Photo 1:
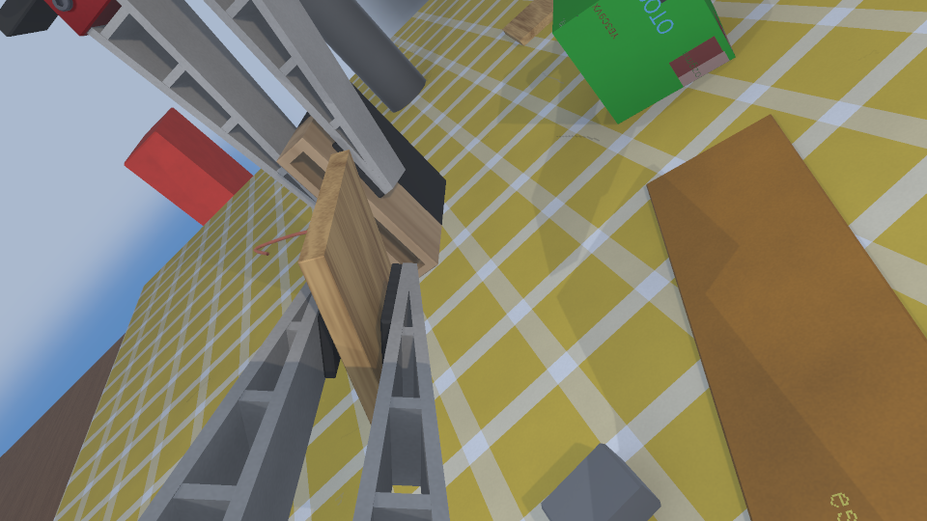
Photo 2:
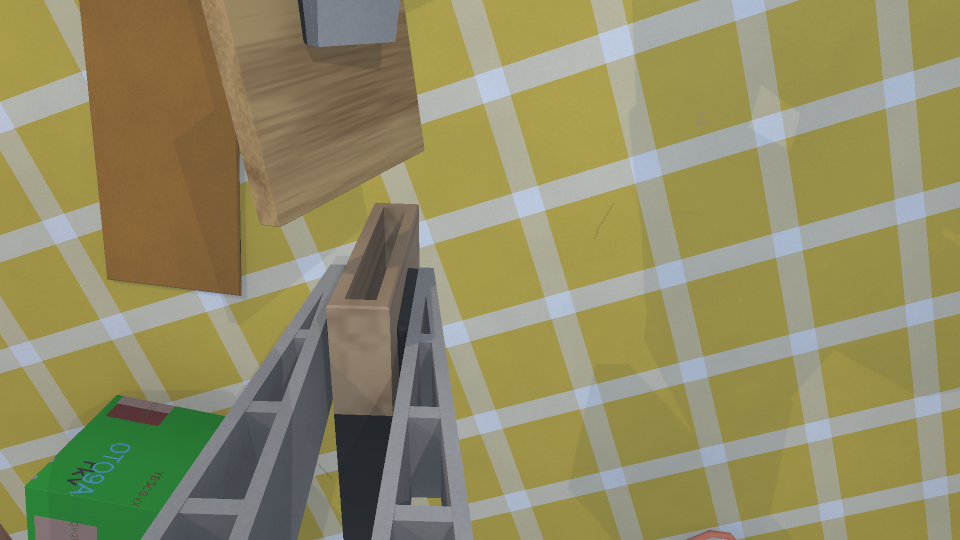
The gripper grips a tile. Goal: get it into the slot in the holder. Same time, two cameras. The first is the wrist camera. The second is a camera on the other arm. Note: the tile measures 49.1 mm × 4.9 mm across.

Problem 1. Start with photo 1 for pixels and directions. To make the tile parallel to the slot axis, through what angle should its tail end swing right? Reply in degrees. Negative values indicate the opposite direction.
-4
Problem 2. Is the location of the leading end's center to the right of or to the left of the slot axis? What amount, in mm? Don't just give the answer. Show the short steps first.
Leading end at (370, 233), slot at (361, 216)
Gap along the axis ≈ 13.4 mm
Pushed straight in, it lands at (377, 209)
Its miss has a component of 13.6 px right
Scale that way ≈ 3.44 px/mm
Offset = 13.6 / 3.44 = 4.0 mm
Final answer: right, 4.0 mm
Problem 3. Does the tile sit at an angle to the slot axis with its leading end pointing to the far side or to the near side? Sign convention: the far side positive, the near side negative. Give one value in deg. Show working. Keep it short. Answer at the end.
Leading end at (370, 233)
50 mm back along its center line: (358, 343)
If it were straight, that would be at (336, 360)
The difference has a component of 20.8 px to the near side
At about 3.5 px/mm, that's 20.8 / 3.5 = 5.9 mm
Its tail end leans asin(5.9 / 50) = 7° that way, so its leading end points to the far side
Final answer: 7
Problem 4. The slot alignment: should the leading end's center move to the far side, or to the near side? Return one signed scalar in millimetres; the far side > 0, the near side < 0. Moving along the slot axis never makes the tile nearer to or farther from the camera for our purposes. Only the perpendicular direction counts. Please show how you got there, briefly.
Photo 1: leading end at (370, 233), slot at (361, 216)
Photo 2: leading end at (353, 183), slot at (380, 245)
Let g be the gap along the axis, d the offset away from photo 1's camera, and s the offset to the right in photo 1
s ≈ 4.0 mm
In photo 1 it looks 3.7 mm out along the axis: 0.53 g + 0.85 d - 0.02 s = 3.7
In photo 2 it looks 13.2 mm out along the axis: 0.92 g + 0.14 d + 0.36 s = 13.2
Solving: g = 13.4 mm, d = -3.9 mm
Final answer: 3.9
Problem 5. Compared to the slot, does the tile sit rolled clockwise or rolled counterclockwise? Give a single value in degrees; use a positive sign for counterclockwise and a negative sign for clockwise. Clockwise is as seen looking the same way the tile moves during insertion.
-27
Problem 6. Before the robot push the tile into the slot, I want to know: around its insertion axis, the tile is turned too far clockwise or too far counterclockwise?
Too far clockwise
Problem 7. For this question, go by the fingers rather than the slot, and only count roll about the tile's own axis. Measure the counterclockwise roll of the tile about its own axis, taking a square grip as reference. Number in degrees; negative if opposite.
17
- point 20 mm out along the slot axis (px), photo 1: (349, 254)
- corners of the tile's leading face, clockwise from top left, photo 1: (331, 154), (349, 149), (405, 302), (389, 306)
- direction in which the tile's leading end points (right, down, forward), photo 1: [-0.08, -0.49, 0.87]
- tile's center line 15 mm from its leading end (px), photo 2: (339, 111)
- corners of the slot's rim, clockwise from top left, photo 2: (383, 206), (407, 207), (376, 300), (344, 299)
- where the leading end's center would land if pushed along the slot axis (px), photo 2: (356, 242)
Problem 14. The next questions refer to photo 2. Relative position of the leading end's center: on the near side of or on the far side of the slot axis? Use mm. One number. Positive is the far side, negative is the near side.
2.3
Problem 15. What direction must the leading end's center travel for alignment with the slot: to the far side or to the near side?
near side
